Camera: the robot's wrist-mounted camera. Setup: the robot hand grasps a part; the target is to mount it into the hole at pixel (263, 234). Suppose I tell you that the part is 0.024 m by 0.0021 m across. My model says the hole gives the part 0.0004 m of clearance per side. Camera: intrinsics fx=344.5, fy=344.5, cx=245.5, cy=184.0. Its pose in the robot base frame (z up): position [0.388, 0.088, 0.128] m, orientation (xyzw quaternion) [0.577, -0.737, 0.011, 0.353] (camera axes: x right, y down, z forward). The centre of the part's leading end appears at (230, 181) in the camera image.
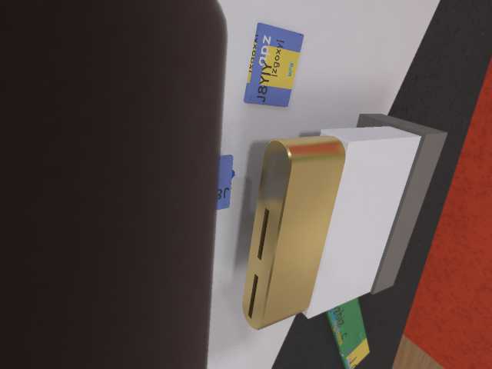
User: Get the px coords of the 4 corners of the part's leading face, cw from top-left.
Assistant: (231, 154), (233, 156), (229, 207), (227, 205)
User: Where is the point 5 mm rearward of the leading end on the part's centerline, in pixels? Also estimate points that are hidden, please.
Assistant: (220, 183)
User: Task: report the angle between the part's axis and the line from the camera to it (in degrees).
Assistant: 61.1
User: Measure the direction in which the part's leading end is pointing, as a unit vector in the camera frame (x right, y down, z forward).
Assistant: [0.84, -0.15, 0.52]
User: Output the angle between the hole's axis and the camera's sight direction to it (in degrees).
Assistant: 56.5
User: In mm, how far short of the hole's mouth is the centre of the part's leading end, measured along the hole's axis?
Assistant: 9.1 mm
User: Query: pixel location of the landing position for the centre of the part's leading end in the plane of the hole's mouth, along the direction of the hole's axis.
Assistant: (248, 179)
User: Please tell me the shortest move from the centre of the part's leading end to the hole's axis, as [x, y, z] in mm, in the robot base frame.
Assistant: [-18.6, 4.6, 16.3]
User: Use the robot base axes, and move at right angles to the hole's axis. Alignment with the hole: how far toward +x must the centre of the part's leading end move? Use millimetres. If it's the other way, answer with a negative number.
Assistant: -18.6
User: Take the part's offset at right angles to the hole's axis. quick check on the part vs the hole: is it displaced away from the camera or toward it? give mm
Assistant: away from the camera, 3.6 mm
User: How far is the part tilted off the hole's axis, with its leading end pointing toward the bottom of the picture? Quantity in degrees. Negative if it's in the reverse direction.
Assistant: -1.9
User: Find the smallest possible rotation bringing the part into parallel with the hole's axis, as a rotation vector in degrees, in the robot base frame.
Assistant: [0, 0, -2]
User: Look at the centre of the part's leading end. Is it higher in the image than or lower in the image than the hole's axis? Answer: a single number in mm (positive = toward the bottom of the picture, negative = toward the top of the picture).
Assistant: -24.9
